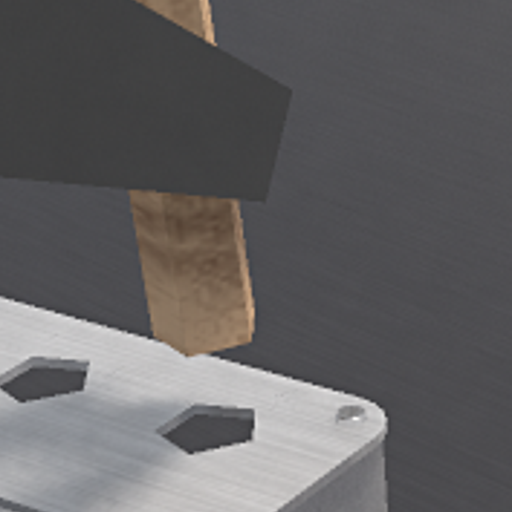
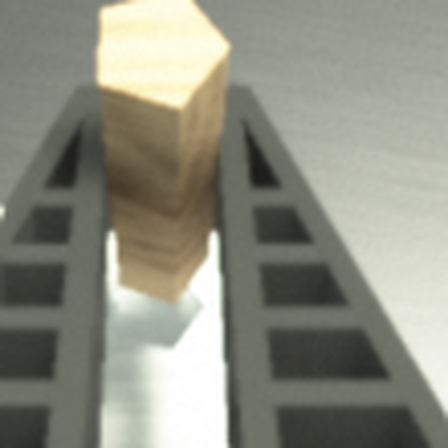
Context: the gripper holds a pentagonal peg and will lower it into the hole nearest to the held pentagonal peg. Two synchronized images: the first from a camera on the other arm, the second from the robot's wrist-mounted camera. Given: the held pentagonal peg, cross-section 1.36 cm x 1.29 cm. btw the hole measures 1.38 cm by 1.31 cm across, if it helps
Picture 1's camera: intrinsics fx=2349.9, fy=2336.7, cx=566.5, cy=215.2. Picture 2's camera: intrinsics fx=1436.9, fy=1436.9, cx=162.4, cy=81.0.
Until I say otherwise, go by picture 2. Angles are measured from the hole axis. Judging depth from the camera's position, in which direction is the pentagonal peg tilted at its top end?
Toward the camera's position
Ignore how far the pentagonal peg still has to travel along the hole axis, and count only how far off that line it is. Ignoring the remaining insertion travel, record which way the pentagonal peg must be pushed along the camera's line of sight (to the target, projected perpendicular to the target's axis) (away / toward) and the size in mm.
Toward, 1.6 mm
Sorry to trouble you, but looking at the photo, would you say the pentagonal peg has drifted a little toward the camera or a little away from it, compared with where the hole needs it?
away
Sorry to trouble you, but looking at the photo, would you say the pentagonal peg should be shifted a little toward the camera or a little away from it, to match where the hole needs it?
toward
